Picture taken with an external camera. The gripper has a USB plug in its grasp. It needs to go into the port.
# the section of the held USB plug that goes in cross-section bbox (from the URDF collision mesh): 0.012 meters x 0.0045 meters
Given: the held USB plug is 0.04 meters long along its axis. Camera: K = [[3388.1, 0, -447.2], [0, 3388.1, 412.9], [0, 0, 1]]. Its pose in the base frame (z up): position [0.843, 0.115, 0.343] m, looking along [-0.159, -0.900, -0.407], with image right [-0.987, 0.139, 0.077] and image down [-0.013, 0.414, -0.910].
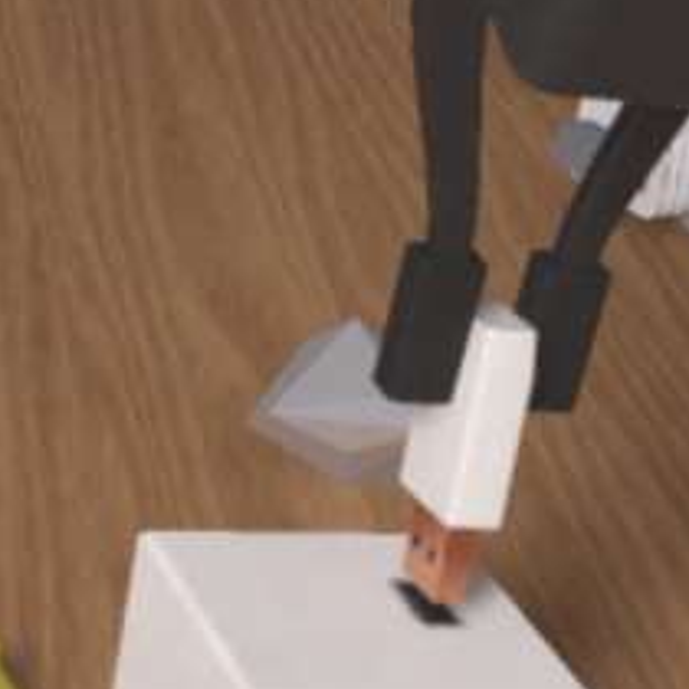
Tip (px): (431, 587)
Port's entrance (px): (427, 603)
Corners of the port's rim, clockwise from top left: (394, 582), (427, 582), (461, 624), (426, 624)
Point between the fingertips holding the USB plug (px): (471, 397)
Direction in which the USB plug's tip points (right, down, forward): [-0.11, 0.94, 0.32]
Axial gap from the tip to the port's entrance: 2.5 mm
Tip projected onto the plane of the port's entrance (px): (428, 603)
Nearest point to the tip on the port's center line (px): (430, 587)
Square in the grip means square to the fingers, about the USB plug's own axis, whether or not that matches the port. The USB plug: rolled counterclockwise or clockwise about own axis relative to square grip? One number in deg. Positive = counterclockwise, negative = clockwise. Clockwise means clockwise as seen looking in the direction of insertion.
0.0
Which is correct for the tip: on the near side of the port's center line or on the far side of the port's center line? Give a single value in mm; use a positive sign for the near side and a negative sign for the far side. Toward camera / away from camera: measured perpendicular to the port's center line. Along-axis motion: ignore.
0.1
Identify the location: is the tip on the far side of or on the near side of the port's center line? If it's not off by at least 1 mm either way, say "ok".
ok
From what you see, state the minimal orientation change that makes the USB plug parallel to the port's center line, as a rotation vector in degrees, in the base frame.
[-5, 3, 0]
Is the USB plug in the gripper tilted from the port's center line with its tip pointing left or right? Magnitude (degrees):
Left, 0.4°
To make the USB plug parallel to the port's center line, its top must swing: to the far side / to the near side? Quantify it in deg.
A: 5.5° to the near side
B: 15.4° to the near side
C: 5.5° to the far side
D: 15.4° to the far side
A
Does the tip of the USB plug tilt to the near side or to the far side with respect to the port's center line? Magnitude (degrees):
Near side, 5.5°
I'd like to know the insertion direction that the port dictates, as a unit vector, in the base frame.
[0.00, 0.00, -1.00]
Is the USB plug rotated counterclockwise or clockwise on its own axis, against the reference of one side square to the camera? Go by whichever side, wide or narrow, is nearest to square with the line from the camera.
Counterclockwise
